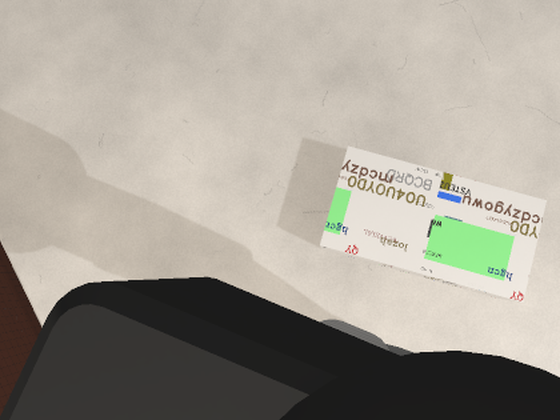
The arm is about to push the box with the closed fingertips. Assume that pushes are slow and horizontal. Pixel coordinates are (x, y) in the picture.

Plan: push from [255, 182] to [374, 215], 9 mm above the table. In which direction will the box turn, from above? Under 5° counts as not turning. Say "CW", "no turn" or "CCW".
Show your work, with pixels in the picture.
In the picture, it goes mostly right.
The center of mass is at [427, 225].
The push's line passes through the center of mass.
Pushing right, through the center of mass, slides it with almost no turn.
Answer: no turn
